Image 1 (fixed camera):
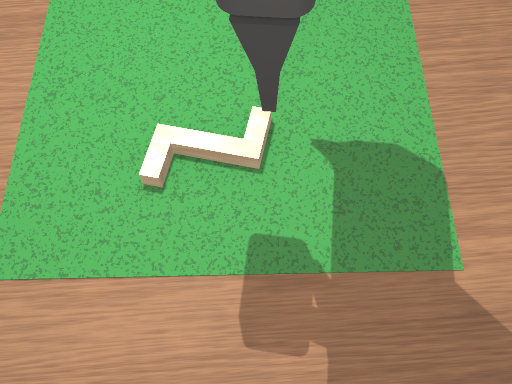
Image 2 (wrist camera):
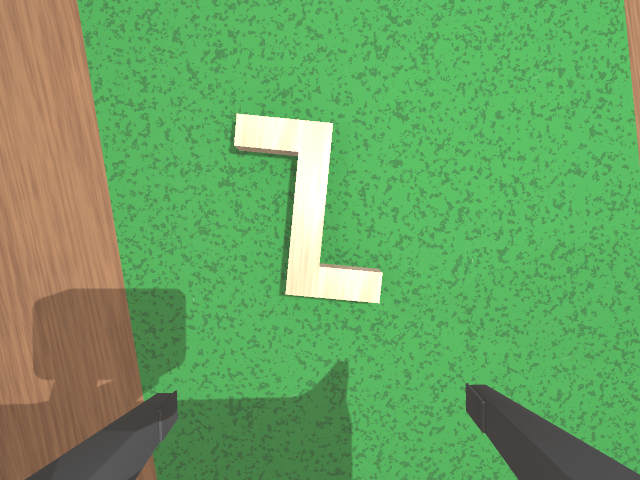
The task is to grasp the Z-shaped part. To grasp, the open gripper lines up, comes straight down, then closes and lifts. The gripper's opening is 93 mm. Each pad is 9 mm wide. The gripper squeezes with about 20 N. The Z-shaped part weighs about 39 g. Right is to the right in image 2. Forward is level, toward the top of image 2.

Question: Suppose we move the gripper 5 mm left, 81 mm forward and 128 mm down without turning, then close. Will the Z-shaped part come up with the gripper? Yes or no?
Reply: Yes

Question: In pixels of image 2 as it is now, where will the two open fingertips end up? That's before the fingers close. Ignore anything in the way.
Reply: (235, 182) and (387, 178)

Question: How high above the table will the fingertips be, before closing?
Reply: 11 mm

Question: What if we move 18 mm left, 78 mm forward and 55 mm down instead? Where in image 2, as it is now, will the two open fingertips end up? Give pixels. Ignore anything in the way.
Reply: (174, 176) and (385, 171)

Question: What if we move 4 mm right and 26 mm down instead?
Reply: (211, 374) and (452, 367)

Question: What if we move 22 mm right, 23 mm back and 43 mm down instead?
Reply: (263, 413) and (480, 407)

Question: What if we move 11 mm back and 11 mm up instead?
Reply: (166, 457) and (477, 448)

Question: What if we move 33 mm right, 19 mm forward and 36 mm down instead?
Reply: (286, 320) and (516, 314)

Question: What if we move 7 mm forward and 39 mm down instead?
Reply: (208, 346) and (433, 340)
